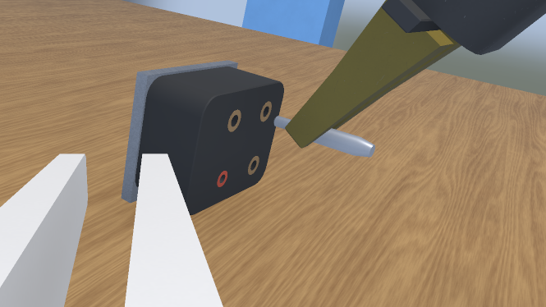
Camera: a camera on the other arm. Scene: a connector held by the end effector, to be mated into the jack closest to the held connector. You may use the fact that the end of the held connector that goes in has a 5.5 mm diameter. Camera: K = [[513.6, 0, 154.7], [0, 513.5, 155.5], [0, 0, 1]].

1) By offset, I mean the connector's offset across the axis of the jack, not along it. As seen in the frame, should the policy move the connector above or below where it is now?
Above

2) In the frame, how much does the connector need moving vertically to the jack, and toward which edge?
2.7 mm, toward the top edge

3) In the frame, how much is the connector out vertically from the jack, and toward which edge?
2.7 mm, toward the bottom edge

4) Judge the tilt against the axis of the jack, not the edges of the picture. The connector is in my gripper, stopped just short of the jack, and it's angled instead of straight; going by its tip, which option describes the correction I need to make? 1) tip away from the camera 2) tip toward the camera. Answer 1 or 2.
2

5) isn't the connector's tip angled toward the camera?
no

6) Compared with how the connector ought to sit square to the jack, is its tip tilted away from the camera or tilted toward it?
Away from the camera
